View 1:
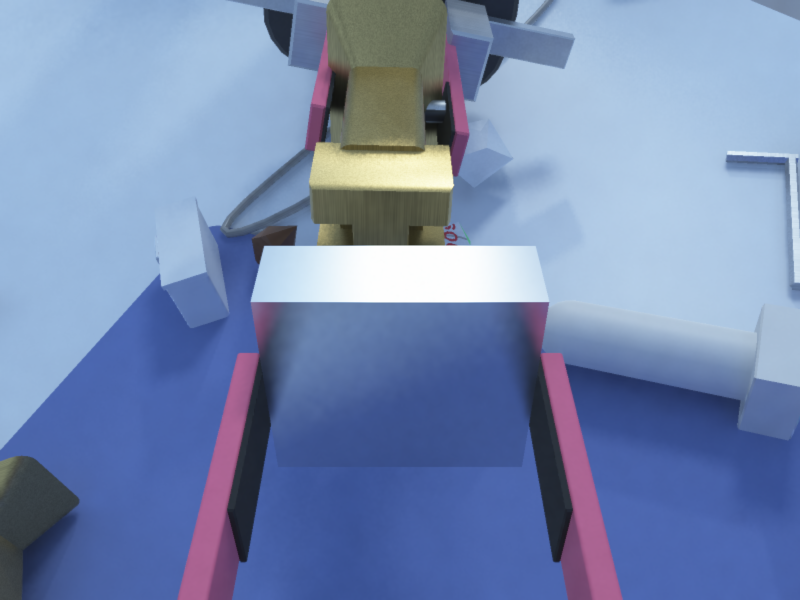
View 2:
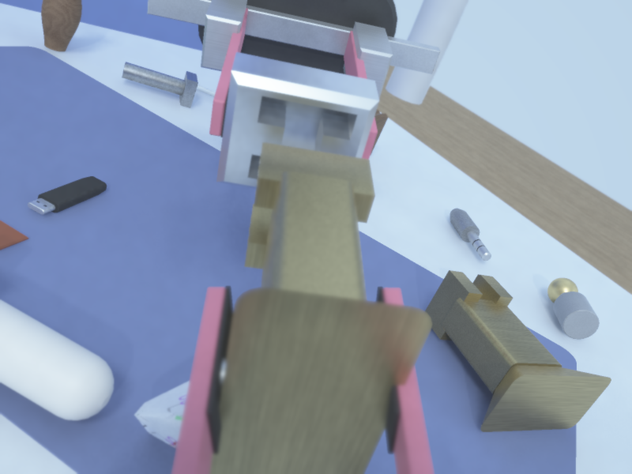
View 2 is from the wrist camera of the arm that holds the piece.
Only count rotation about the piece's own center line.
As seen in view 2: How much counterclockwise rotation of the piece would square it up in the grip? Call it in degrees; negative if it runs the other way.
+10

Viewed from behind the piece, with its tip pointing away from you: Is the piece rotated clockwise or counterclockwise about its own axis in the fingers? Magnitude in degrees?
clockwise, 10°
